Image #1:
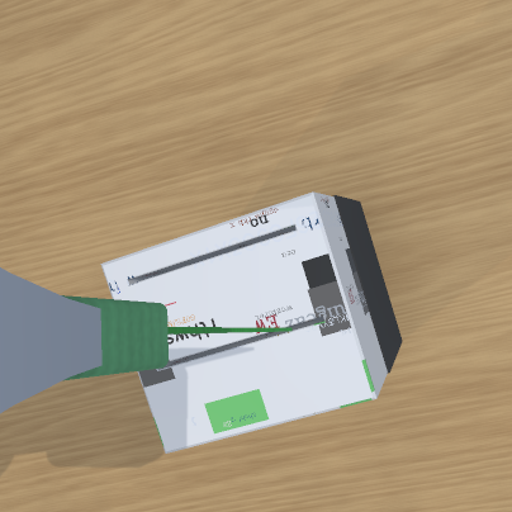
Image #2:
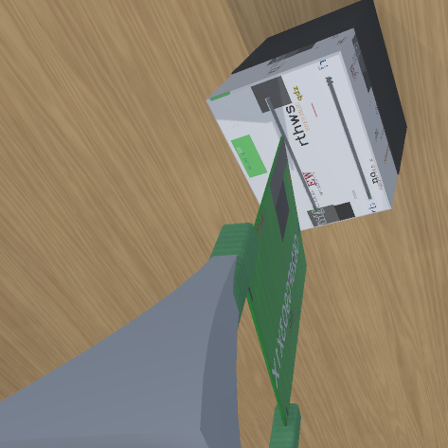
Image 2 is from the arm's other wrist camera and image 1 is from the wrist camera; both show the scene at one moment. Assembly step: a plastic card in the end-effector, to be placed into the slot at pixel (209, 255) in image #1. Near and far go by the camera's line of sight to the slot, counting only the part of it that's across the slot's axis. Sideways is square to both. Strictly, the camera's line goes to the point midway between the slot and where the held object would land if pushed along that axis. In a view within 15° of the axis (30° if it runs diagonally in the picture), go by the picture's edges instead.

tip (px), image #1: [181, 332]
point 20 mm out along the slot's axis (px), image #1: [182, 259]
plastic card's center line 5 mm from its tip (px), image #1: [172, 332]
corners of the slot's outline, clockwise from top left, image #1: [129, 279], [291, 225], [293, 230], [131, 284]
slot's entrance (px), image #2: [350, 143]
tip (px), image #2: [295, 206]
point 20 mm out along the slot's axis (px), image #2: [343, 163]
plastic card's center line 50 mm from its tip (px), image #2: [281, 280]
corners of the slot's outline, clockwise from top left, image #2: [326, 80], [330, 78], [371, 197], [368, 198]
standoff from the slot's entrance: 41.1 mm
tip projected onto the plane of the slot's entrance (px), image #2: [316, 160]
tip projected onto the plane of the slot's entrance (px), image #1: [236, 310]
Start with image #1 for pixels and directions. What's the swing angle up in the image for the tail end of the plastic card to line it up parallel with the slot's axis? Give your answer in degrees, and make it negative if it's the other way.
-9
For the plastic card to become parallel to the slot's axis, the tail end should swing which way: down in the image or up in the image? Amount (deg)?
down, 9 degrees
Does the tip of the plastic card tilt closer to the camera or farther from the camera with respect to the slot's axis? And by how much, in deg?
0 degrees
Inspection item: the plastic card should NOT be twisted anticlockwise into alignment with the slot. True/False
False
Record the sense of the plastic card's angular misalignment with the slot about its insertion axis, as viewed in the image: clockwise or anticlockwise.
clockwise
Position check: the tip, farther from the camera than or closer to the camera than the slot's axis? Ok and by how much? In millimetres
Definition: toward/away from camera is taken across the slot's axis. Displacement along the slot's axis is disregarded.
closer, 3.7 mm
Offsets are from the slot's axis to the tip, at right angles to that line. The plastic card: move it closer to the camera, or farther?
Farther
